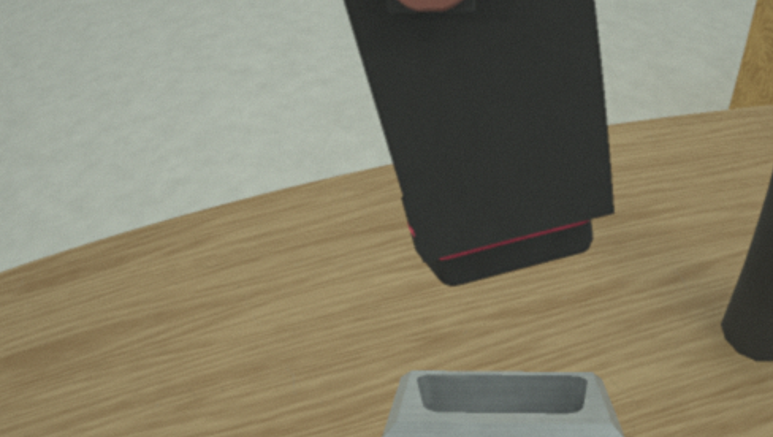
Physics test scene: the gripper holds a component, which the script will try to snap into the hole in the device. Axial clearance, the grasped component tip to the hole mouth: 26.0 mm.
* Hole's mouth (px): [502, 392]
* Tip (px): [509, 249]
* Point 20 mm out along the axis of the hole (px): [504, 283]
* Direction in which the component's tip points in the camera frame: [0.20, 0.78, 0.59]
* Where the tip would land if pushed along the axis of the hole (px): [506, 392]
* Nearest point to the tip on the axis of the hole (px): [505, 248]
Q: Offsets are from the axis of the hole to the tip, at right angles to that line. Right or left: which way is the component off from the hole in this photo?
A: It's off to the right.
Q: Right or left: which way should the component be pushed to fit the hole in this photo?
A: It should be pushed to the left.
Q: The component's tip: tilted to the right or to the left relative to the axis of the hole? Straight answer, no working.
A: Right
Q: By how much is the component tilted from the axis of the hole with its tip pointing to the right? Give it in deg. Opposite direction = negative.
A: 10
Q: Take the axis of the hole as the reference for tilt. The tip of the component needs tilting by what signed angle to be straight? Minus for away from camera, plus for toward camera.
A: +17°
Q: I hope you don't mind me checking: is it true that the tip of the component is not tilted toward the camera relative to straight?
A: Yes
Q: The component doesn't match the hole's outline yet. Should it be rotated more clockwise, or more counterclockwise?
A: It should be rotated more clockwise.
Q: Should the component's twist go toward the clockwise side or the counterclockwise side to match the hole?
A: clockwise
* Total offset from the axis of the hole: 1 mm
